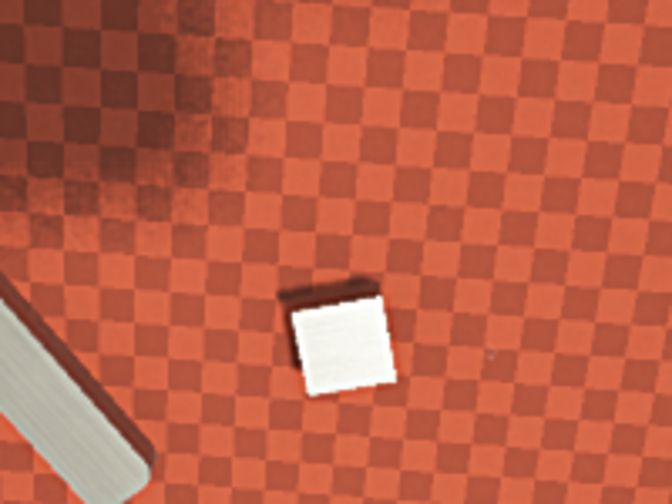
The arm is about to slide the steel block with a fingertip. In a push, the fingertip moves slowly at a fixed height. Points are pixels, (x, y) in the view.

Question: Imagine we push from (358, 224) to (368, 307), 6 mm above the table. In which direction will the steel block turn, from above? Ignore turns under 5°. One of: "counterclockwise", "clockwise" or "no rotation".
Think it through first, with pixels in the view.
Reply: In the view, it goes mostly down.
The center of mass is at (344, 338).
The push's line passes right of the center of mass.
Pushing down, right of the center of mass, turns it clockwise.
Answer: clockwise
